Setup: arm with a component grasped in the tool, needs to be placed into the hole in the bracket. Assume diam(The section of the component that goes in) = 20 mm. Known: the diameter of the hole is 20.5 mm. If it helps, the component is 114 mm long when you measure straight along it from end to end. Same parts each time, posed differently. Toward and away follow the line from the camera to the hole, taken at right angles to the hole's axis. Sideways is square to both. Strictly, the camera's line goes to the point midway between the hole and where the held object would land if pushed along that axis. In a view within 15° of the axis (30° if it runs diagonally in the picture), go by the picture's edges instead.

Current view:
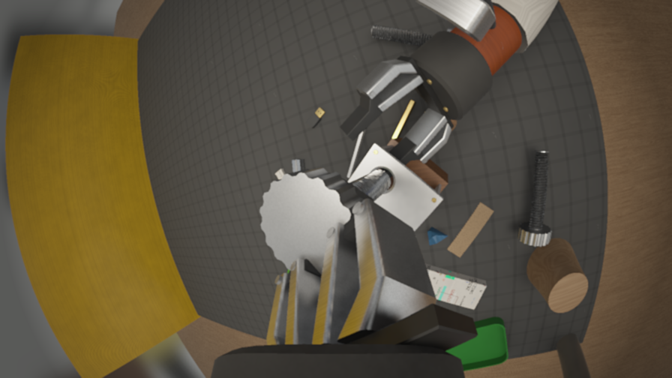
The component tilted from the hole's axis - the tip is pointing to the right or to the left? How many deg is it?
0 degrees
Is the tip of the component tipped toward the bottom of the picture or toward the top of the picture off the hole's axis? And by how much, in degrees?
0 degrees
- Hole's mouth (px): (381, 180)
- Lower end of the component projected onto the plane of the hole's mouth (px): (381, 180)
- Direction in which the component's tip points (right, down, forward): [0.44, -0.20, 0.88]

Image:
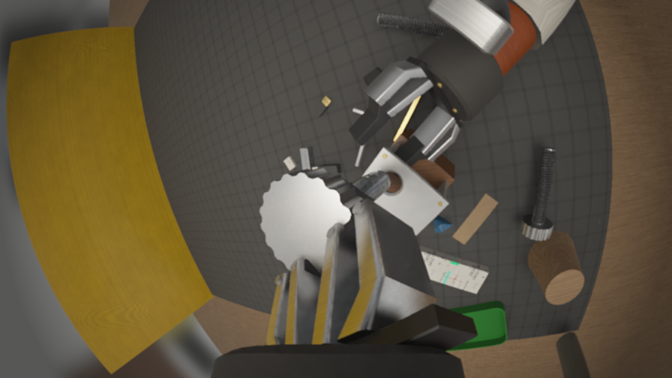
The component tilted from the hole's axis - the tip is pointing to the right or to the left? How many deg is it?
Left, 1 degree
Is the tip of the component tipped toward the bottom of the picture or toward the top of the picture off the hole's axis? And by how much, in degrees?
Down, 7 degrees
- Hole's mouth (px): (390, 183)
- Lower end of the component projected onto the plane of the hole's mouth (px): (384, 176)
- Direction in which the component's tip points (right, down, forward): [0.44, -0.20, 0.88]

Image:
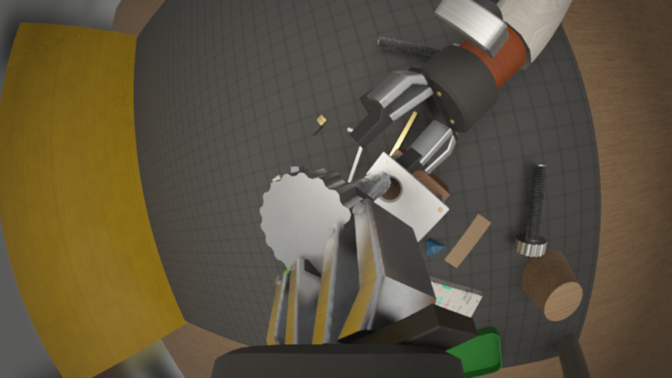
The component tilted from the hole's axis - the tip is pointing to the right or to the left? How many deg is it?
Right, 2 degrees
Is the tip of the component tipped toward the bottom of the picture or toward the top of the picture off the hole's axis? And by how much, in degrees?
Up, 3 degrees
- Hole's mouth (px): (388, 189)
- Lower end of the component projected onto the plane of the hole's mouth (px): (381, 180)
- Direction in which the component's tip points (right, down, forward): [0.44, -0.20, 0.88]

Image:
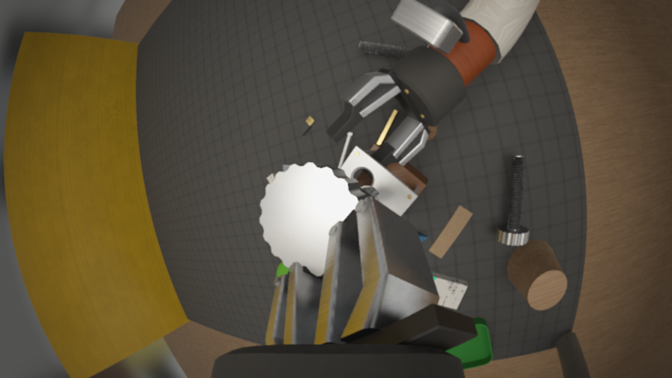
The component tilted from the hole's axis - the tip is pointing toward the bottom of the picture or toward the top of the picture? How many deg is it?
Down, 3 degrees
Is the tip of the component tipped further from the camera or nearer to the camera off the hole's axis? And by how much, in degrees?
Further, 6 degrees
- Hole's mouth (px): (362, 179)
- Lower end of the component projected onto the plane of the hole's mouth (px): (376, 192)
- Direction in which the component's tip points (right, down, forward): [0.35, -0.05, 0.93]
